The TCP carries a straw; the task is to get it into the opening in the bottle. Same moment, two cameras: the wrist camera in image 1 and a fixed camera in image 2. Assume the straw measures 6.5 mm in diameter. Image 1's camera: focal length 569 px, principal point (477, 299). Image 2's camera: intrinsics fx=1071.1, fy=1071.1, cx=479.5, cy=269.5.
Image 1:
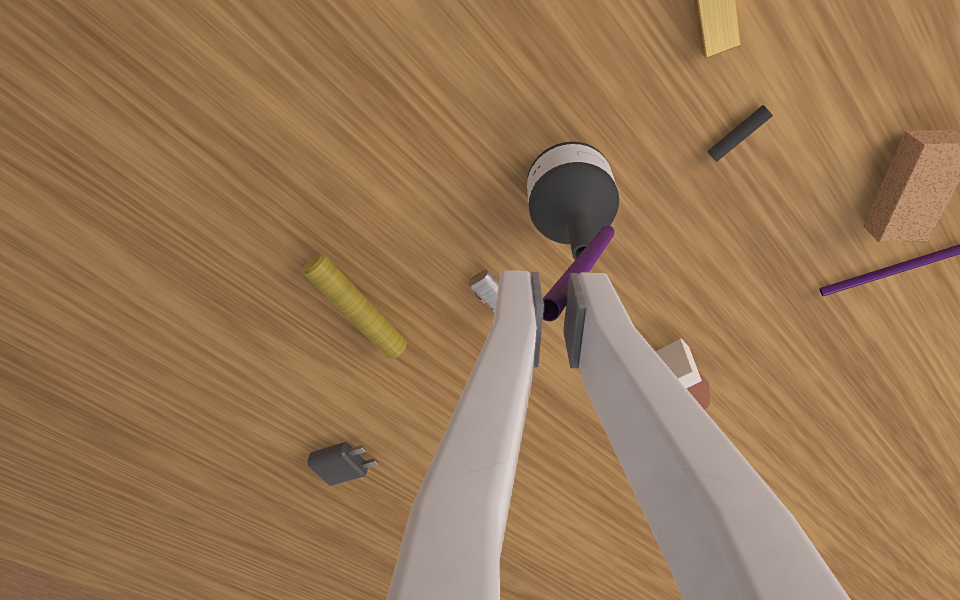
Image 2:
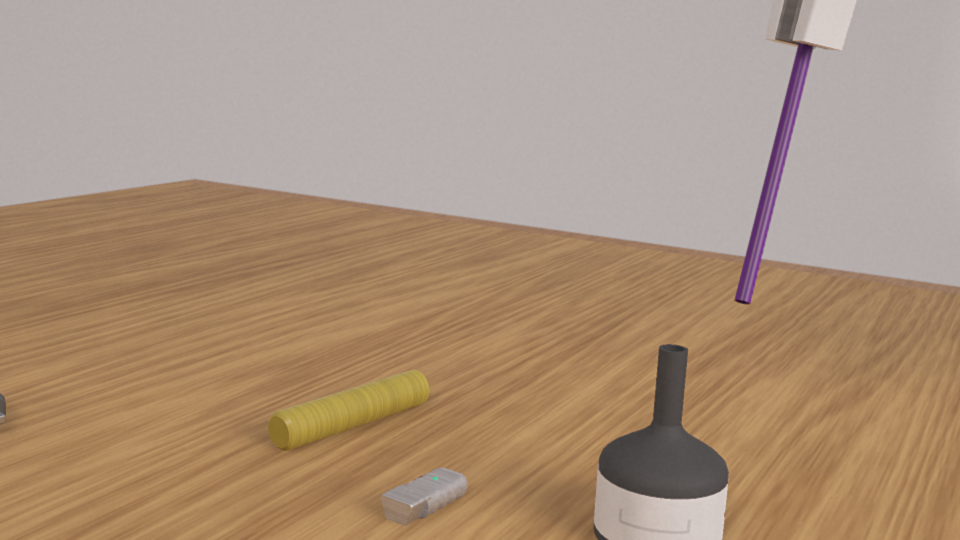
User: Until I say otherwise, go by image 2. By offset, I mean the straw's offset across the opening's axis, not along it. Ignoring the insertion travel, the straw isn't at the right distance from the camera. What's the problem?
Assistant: It's too far from the camera.

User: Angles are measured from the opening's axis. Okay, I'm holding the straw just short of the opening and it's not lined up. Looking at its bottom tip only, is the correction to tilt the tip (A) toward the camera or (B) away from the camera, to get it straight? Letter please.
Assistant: B

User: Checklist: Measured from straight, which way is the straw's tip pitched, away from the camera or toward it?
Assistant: The tip is pitched 27° toward the camera.
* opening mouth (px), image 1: (583, 253)
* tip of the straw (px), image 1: (607, 232)
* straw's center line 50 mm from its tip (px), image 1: (591, 254)
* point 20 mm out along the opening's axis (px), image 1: (588, 276)
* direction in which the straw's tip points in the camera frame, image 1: [0.33, -0.27, 0.90]
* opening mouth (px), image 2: (673, 348)
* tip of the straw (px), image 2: (742, 302)
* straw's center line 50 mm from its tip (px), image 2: (771, 185)
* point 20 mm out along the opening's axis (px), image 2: (677, 300)
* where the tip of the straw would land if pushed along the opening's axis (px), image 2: (737, 349)
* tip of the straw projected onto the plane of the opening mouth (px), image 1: (601, 210)
